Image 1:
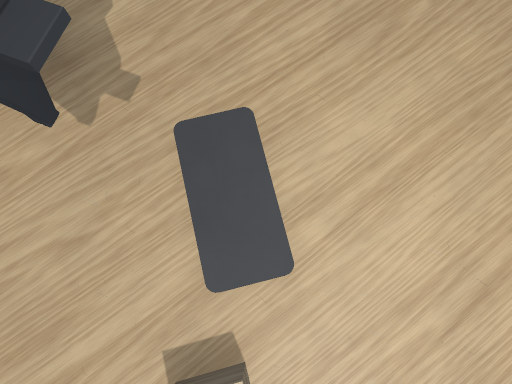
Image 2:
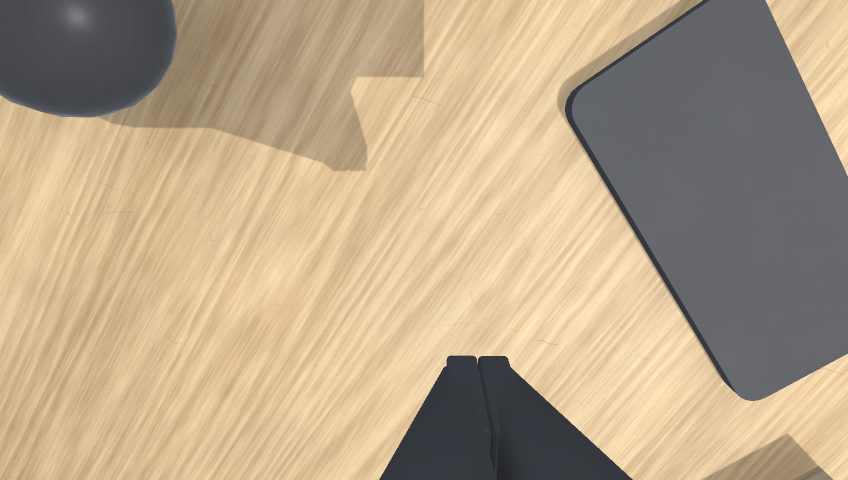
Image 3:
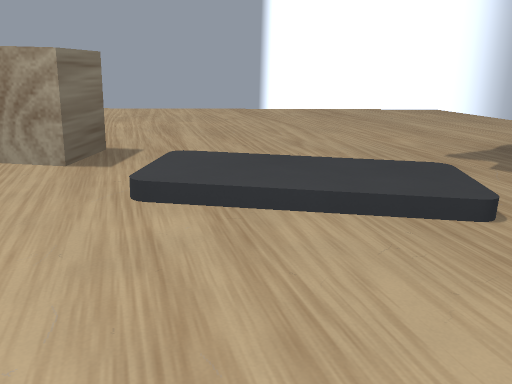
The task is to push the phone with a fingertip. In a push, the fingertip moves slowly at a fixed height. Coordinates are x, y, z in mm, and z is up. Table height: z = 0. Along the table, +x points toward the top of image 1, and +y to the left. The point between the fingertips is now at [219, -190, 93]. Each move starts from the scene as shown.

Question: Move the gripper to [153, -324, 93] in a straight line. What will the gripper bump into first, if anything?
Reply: Nothing

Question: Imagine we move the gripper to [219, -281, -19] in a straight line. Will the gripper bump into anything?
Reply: Yes

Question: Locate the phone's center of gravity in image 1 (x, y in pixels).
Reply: [231, 195]

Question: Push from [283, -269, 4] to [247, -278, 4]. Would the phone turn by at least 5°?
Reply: No

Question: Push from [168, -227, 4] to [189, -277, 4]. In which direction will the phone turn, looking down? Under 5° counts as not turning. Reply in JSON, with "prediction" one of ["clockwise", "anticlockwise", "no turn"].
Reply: {"prediction": "no turn"}

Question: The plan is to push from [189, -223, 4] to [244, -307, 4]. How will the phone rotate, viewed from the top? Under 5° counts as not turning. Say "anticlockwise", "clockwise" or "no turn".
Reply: clockwise
